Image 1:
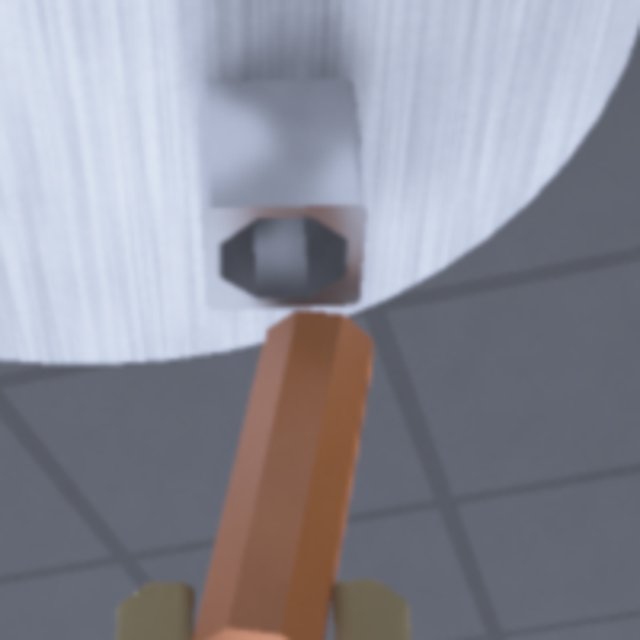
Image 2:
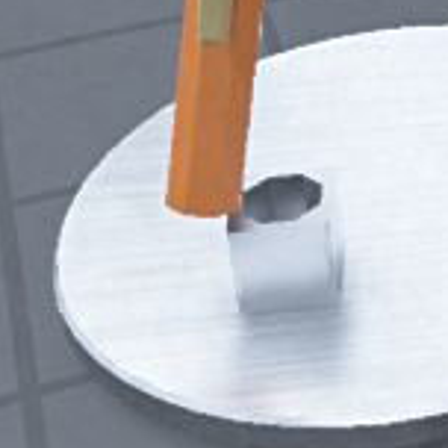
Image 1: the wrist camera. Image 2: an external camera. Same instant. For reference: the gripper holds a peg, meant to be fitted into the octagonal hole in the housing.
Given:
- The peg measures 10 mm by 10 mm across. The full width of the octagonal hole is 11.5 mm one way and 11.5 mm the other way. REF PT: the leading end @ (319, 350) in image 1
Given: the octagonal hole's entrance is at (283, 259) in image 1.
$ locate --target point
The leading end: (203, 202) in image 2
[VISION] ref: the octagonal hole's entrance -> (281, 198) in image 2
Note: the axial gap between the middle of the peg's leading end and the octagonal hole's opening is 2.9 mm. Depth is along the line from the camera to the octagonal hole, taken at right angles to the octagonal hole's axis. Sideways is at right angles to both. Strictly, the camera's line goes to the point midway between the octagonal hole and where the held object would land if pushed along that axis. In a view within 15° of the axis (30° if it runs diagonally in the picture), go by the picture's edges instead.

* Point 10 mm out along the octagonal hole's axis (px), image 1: (289, 352)
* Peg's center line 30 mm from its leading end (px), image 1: (268, 600)
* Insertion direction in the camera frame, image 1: [-0.06, -0.88, 0.46]
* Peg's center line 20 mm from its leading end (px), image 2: (217, 71)
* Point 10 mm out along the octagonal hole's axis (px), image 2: (272, 141)
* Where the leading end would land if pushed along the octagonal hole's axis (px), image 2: (206, 219)
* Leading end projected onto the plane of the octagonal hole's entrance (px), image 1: (317, 325)
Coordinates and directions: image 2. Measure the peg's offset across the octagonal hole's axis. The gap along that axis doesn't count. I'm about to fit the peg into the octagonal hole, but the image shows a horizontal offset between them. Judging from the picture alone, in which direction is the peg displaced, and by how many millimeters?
Left, 10.4 mm.
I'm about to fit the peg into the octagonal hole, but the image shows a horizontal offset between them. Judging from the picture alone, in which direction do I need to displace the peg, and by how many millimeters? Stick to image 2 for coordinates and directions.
Right, 10.4 mm.
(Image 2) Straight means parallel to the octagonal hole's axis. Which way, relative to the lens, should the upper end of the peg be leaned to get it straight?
Toward the lens
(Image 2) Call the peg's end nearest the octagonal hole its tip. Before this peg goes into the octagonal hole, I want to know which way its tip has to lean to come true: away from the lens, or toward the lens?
Away from the lens
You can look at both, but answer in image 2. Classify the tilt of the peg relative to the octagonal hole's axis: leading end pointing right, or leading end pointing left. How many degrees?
Left, 14°
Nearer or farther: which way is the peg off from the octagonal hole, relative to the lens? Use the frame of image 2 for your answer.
Nearer
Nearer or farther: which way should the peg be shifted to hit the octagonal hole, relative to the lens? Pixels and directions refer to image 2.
Farther
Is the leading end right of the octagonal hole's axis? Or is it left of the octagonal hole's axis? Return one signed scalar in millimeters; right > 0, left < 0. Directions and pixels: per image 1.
2.7
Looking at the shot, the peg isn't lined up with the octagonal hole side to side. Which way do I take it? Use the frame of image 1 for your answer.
Left
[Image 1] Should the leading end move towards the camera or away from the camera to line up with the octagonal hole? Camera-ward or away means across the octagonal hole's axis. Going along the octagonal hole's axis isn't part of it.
Towards
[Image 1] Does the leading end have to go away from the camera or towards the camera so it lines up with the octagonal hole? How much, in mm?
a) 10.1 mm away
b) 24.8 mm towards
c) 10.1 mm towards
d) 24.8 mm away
c
